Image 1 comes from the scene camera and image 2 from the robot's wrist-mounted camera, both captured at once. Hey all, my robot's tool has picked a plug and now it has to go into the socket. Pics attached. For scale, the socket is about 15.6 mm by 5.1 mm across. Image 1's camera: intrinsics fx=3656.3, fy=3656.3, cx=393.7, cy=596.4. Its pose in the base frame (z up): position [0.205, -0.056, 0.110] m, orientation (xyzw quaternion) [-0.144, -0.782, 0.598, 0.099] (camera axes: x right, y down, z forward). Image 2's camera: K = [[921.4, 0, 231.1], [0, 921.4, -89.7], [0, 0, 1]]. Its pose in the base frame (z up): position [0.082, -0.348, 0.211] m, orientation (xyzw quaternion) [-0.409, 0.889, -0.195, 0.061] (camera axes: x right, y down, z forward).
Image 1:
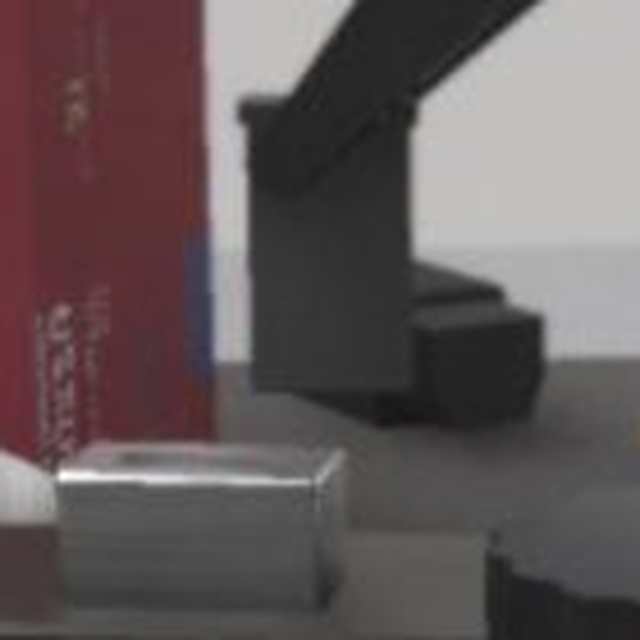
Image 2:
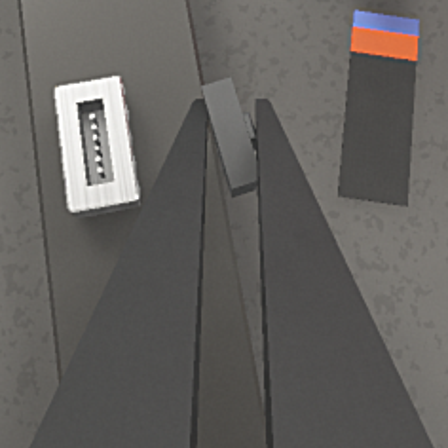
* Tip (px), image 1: (332, 387)
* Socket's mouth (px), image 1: (201, 460)
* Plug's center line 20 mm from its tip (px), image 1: (329, 177)
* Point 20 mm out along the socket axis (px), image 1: (194, 234)
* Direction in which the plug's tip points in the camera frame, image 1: [0.01, 0.95, 0.32]
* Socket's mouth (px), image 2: (95, 141)
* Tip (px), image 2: (231, 153)
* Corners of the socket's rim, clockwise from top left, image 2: (76, 102), (103, 97), (114, 181), (86, 186)
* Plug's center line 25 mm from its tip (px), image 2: (231, 133)
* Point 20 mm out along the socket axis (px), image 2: (84, 121)
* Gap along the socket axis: 1 mm
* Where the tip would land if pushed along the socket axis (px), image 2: (230, 155)
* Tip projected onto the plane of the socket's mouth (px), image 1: (333, 402)
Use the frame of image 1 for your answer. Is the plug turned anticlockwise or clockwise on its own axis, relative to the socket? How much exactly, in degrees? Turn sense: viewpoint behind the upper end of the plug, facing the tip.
Anticlockwise, 6°
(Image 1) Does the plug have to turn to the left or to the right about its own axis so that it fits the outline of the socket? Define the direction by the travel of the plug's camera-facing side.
Left
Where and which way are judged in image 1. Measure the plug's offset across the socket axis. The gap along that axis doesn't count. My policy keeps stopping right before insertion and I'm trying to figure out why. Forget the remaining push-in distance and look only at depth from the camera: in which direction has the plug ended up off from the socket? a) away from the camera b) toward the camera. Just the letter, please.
a
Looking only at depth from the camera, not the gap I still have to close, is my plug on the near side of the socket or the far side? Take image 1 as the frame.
It's on the far side.
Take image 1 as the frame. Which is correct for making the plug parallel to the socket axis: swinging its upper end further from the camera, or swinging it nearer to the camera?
Further
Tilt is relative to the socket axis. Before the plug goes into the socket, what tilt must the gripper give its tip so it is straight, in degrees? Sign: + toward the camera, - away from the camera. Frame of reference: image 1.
+3°
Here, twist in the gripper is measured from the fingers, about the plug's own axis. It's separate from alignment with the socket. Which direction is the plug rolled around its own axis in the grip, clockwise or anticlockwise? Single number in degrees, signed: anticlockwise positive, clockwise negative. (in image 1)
17
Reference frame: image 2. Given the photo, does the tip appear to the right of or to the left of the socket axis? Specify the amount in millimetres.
Right, 25 mm
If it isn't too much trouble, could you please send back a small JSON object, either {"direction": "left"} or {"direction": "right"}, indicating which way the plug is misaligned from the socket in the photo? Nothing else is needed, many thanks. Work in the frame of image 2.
{"direction": "right"}
